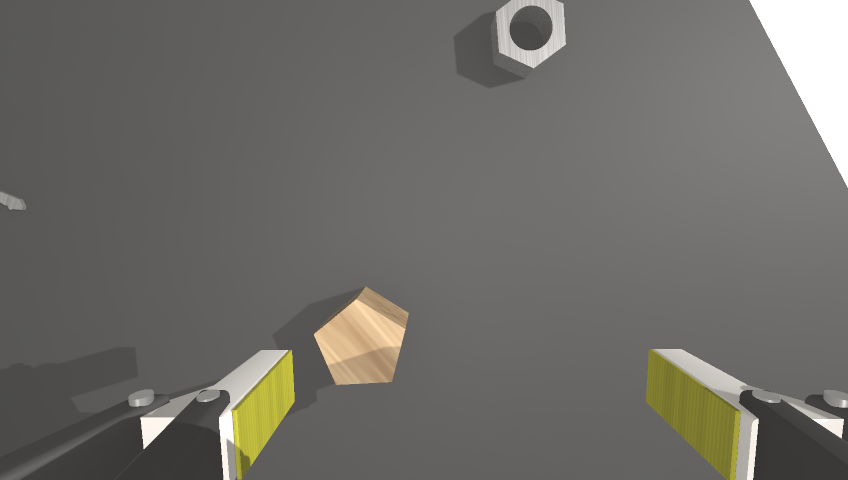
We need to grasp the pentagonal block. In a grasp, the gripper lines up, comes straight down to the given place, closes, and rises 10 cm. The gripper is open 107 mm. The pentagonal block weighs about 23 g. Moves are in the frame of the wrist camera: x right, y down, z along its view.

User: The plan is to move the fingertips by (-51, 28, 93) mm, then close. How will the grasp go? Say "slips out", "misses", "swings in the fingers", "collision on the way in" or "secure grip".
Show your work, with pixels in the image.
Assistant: Open fingertips: (257, 366) and (452, 366)
Their height above the table: 13 mm
Way in: clear.
The fingers overlap it by 14 mm from their tips.
Width at the pads: 35 mm
Once gripped, the pads press on it about 20° from head-on.
Weight: about 23 g
Center of mass: (365, 336), 16 mm horizontally from the middle of where it's gripped
The pads can hold that.
Answer: secure grip

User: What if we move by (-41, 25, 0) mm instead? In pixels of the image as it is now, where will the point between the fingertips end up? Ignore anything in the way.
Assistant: (332, 458)

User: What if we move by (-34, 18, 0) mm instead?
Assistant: (354, 435)

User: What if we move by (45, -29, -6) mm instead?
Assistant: (628, 283)

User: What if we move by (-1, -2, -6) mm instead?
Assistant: (467, 377)

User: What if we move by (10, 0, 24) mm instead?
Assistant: (487, 352)

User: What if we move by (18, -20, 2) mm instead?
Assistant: (525, 308)

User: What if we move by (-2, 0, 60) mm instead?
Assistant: (449, 329)
